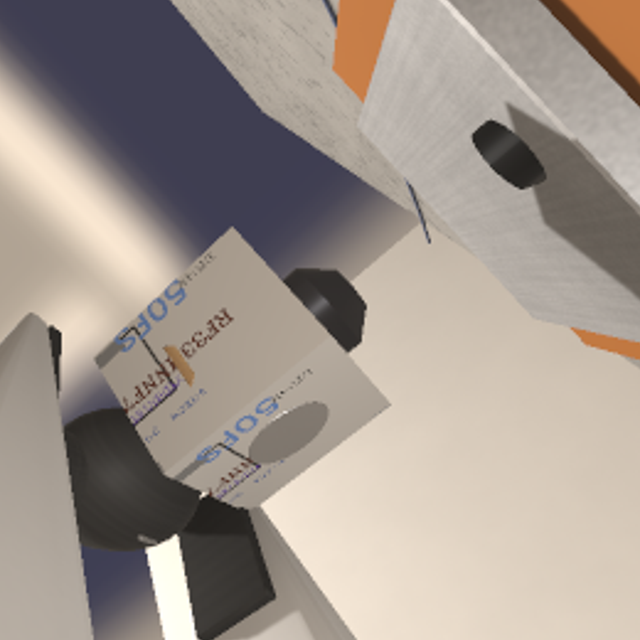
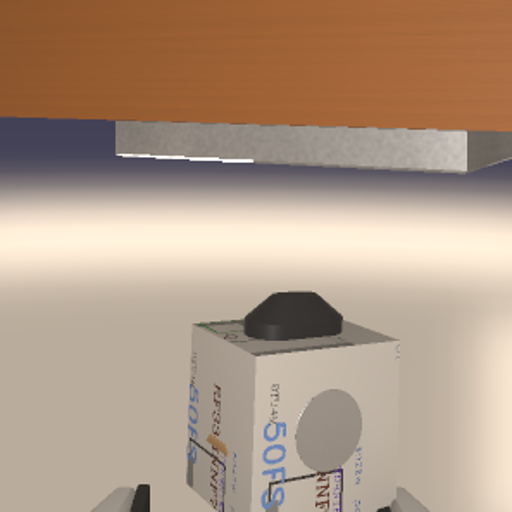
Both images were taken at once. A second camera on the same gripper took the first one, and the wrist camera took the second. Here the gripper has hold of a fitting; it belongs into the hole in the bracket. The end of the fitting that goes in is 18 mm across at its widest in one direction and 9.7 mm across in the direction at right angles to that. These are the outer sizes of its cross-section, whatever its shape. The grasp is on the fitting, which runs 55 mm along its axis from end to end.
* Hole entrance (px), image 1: (506, 156)
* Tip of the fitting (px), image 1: (351, 287)
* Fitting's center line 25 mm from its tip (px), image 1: (215, 403)
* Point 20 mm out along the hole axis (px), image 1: (374, 268)
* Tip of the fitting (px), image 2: (294, 294)
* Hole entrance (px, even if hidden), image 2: (296, 154)
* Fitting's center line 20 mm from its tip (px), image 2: (291, 413)
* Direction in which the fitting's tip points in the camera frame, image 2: [0.03, -1.00, 0.06]
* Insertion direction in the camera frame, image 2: [0.01, -1.00, 0.02]
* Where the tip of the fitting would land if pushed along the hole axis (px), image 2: (296, 154)
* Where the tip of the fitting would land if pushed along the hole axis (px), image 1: (507, 156)
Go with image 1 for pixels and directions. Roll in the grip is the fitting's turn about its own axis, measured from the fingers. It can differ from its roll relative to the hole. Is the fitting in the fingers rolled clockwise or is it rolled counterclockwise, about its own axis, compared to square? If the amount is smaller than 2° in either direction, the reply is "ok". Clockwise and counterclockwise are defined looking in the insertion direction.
Clockwise
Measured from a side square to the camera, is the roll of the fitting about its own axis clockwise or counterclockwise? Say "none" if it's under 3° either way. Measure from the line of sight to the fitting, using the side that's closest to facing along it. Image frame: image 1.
Counterclockwise
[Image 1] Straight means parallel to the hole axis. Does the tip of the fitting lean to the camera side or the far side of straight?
It leans to the far side, by 2.6°.
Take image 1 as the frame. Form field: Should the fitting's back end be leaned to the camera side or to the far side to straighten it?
The back end should be leaned 2.6° to the far side.
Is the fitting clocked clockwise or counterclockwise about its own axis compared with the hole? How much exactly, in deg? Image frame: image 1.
34.4° counterclockwise
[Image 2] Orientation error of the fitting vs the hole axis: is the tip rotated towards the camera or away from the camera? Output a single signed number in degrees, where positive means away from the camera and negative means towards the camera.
2.4
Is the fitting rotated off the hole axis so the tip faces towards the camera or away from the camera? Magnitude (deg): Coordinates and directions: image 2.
2.4° away
